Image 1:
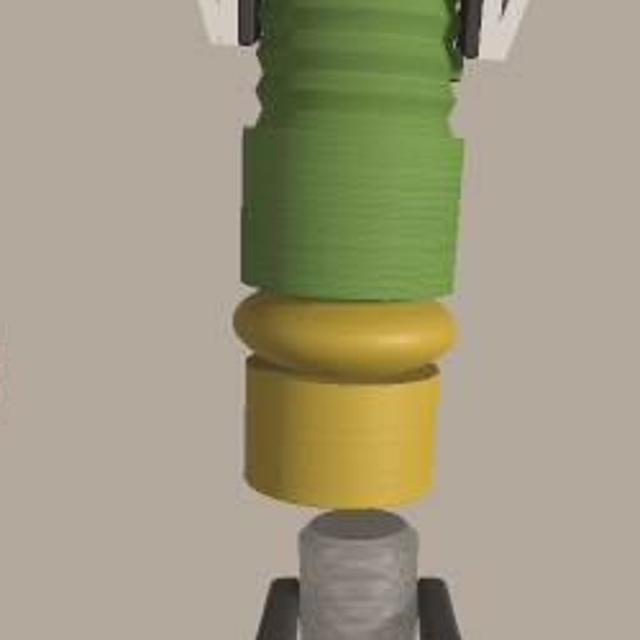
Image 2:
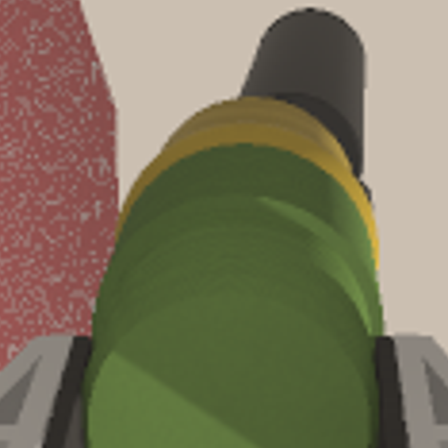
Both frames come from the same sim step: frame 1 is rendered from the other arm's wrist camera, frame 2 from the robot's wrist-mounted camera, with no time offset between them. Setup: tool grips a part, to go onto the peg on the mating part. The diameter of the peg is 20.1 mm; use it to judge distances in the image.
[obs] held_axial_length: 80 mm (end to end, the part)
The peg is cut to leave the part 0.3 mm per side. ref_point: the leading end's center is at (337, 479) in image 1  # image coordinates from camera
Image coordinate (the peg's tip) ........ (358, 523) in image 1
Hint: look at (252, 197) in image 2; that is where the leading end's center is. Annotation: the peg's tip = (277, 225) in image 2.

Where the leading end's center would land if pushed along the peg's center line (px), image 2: (255, 186)
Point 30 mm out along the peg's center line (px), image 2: (264, 290)

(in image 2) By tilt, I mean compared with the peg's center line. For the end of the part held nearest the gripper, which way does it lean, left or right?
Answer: right

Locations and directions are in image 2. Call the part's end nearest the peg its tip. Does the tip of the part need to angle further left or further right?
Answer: Further right
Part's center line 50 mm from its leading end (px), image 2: (240, 316)
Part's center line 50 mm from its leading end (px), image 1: (352, 175)
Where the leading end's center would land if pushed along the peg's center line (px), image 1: (337, 511)

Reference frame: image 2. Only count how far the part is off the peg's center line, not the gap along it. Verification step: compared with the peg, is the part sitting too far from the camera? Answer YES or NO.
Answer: NO

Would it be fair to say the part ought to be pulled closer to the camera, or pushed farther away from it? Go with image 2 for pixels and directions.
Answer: pushed
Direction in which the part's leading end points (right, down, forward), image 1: [-0.05, 0.95, 0.31]
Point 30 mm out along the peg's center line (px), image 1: (358, 345)
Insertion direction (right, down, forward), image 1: [0.00, 0.95, 0.30]

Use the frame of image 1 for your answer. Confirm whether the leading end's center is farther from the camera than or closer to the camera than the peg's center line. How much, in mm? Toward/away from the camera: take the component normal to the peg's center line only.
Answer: Farther, 6.3 mm

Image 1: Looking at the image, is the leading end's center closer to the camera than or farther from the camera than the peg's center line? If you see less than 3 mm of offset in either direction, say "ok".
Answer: Farther
